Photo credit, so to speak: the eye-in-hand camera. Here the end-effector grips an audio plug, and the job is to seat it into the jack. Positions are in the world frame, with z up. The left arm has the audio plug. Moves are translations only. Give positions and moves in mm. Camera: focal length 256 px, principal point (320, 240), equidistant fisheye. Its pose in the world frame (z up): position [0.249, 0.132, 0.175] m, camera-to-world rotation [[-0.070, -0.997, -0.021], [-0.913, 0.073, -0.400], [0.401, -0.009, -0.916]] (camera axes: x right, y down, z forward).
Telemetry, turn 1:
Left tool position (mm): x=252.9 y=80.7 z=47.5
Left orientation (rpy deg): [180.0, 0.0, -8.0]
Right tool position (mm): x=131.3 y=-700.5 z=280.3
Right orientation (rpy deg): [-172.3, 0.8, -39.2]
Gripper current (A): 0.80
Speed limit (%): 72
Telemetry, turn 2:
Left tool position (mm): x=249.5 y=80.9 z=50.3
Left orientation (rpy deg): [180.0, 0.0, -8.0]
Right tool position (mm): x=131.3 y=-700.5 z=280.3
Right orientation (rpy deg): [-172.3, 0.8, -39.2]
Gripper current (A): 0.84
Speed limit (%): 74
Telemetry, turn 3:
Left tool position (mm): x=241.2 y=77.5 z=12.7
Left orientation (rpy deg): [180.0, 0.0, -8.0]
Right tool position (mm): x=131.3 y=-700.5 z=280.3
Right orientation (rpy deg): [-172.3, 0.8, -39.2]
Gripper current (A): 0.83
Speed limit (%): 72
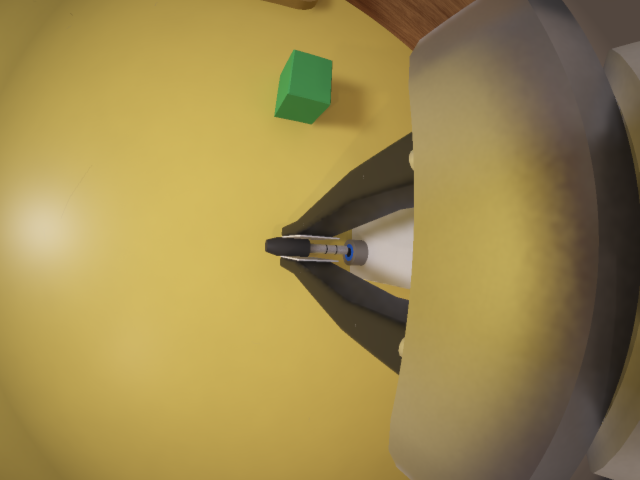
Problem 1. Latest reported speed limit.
72%

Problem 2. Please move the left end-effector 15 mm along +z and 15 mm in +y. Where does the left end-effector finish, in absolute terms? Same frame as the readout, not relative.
x=241.2 y=92.5 z=27.7
